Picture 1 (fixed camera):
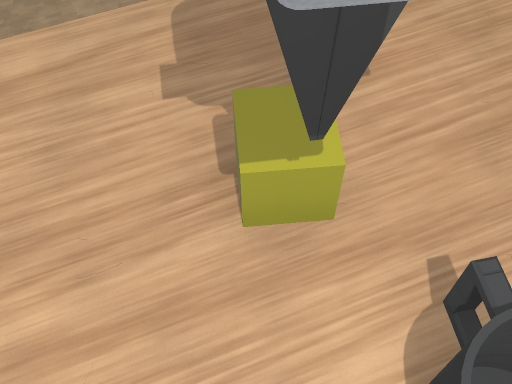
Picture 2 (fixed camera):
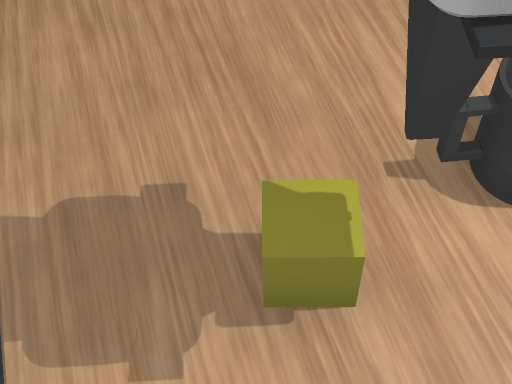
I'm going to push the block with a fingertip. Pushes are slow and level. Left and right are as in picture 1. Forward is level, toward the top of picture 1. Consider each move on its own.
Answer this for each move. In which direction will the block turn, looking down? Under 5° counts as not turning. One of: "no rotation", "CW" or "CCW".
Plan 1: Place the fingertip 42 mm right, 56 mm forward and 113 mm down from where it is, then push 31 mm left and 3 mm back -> no rotation
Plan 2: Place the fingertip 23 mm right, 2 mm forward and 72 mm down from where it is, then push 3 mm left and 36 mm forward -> CCW
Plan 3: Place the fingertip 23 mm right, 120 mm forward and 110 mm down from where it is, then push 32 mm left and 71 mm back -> no rotation
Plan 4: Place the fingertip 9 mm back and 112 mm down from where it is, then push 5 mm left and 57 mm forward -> no rotation
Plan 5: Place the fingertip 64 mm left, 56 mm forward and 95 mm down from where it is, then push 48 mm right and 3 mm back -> no rotation
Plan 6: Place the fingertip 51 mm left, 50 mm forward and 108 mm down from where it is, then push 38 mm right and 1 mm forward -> no rotation
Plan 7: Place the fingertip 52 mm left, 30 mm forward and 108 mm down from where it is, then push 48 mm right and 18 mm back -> CCW
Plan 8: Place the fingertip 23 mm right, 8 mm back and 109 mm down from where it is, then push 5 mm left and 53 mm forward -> CCW
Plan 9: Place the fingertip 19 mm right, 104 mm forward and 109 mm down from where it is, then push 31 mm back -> CW
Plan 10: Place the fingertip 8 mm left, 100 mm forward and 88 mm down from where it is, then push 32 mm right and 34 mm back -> CW
